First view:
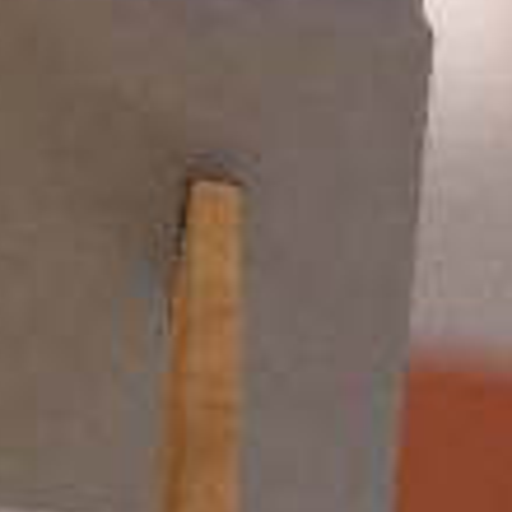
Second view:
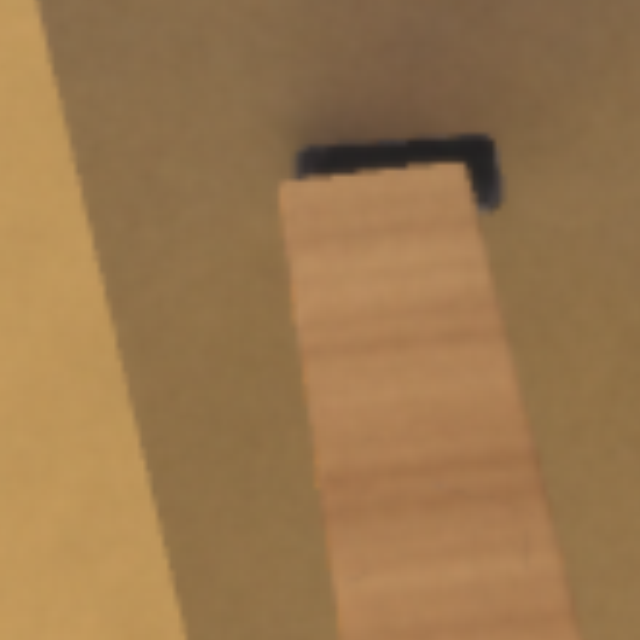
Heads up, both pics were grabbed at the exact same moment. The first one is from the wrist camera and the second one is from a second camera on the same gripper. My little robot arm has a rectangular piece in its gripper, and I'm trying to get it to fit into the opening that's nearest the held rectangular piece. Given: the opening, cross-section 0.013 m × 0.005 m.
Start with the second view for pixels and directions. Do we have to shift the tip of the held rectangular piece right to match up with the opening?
yes
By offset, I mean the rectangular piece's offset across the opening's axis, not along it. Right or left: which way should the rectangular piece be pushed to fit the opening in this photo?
It should be pushed to the right.
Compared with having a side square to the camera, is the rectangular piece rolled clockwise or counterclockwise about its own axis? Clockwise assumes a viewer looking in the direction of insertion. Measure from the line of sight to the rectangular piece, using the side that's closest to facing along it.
clockwise
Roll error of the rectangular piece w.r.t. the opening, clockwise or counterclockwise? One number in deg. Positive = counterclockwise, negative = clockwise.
-3.4
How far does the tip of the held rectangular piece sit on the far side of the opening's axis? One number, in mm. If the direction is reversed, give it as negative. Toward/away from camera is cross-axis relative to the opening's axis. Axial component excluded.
0
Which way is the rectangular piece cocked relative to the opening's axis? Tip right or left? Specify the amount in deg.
left, 10.4°
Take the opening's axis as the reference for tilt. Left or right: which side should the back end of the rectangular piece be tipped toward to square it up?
Left
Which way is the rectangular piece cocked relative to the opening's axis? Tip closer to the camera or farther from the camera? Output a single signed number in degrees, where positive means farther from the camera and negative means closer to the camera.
3.0
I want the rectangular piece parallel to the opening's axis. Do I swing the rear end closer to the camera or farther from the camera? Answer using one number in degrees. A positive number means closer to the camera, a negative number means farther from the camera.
-3.0
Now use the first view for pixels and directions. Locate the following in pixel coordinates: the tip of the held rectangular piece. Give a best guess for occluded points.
(206, 245)
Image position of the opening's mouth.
(205, 255)
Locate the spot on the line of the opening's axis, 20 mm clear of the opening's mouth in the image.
(204, 338)
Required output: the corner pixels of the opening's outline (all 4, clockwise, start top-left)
(185, 178), (240, 184), (226, 332), (170, 326)
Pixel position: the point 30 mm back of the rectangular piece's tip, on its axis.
(197, 453)
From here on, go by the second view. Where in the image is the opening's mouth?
(398, 179)
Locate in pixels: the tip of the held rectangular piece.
(373, 197)
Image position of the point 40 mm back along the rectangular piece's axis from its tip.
(444, 568)
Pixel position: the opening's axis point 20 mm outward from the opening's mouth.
(371, 353)
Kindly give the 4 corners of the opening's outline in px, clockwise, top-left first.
(295, 152), (492, 137), (499, 207), (306, 220)
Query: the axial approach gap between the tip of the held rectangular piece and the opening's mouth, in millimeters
2 mm
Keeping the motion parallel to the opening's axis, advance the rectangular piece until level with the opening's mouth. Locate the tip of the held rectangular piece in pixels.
(375, 182)
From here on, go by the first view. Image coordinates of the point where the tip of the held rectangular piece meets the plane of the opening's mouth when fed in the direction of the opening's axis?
(206, 238)
